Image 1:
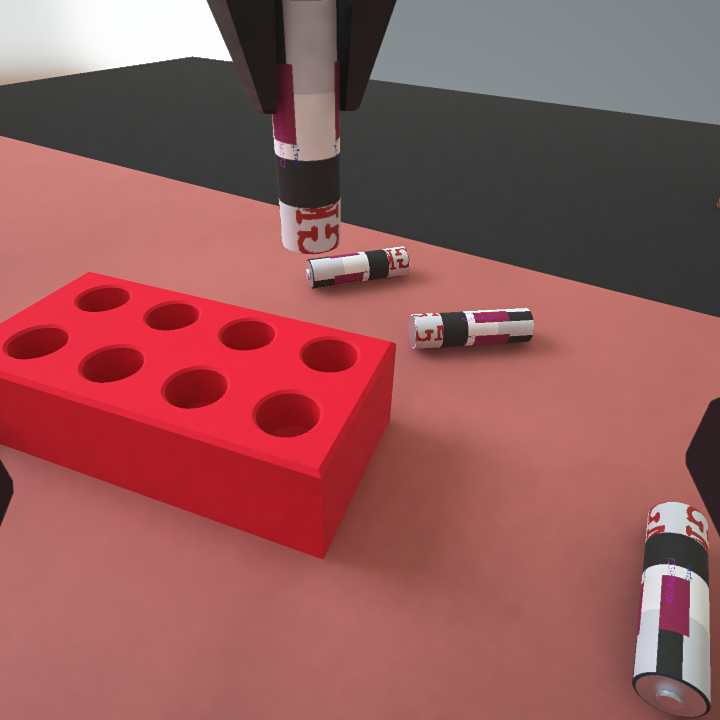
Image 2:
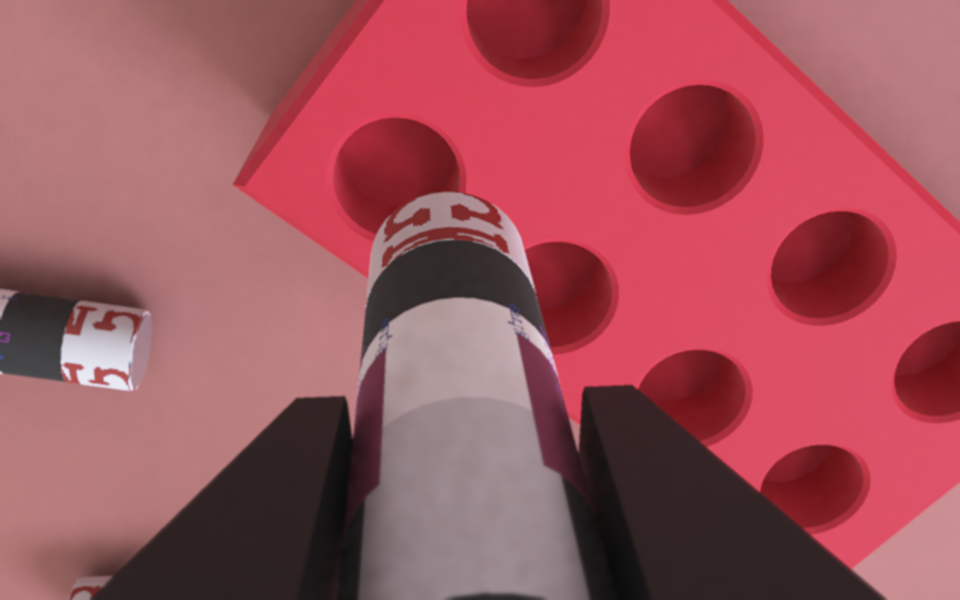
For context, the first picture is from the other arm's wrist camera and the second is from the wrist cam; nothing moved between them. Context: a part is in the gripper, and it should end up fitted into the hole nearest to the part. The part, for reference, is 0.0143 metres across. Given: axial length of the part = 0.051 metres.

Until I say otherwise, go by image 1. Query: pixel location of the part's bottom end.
[311, 242]
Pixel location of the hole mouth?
[330, 353]
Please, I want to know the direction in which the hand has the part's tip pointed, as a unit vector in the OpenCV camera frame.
[-0.01, 0.80, 0.61]
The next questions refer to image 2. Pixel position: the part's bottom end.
[447, 262]
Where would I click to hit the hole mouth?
[396, 181]
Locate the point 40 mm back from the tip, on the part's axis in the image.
[472, 563]
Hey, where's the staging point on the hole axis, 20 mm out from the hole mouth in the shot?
[391, 240]
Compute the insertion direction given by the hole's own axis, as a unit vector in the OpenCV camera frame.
[-0.05, -0.45, 0.89]
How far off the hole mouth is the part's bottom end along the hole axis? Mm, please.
39 mm
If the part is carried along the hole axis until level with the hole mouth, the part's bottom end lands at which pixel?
[442, 138]
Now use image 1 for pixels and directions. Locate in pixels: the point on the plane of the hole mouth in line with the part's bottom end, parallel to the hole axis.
[315, 368]
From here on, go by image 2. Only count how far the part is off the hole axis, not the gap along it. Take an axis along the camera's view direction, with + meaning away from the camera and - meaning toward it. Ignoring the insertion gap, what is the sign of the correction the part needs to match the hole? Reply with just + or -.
+
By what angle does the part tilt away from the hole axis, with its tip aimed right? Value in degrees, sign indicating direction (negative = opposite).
-1
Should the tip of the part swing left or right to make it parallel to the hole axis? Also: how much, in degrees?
Right, 1°
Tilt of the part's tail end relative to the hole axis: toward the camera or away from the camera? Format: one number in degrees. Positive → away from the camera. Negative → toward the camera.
0
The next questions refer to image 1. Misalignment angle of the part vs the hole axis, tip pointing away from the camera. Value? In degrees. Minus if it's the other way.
0
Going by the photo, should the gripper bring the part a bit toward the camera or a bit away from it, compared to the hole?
A bit away from the camera, 7 mm.
